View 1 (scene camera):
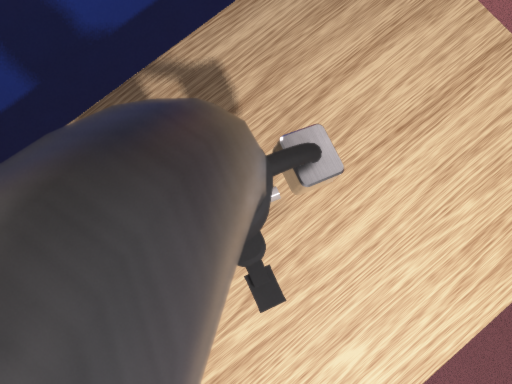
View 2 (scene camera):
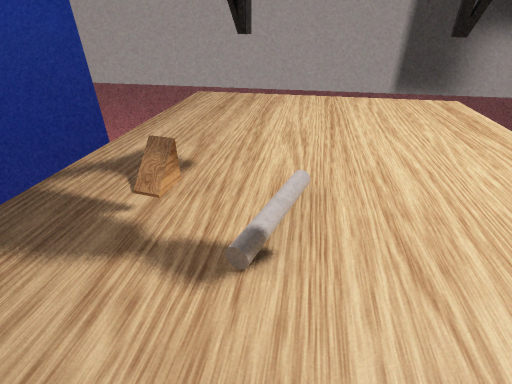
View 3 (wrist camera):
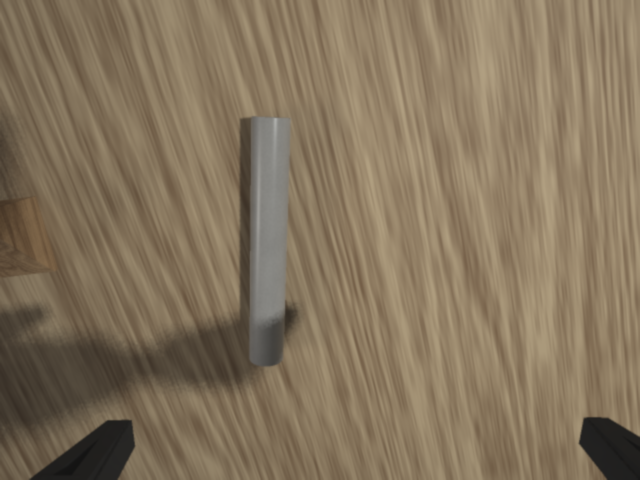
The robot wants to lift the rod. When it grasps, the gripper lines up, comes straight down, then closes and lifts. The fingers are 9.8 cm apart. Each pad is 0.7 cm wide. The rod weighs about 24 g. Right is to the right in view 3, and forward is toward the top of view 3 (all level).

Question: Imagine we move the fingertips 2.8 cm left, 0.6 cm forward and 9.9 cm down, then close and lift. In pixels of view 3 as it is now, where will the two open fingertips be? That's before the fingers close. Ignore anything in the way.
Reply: [154, 260] and [384, 260]

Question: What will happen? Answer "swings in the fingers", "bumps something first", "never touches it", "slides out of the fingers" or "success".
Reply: never touches it

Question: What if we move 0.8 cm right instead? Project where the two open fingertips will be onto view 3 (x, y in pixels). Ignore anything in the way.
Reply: [171, 433] and [617, 431]

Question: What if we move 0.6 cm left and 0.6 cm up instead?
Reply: [94, 452] and [568, 449]
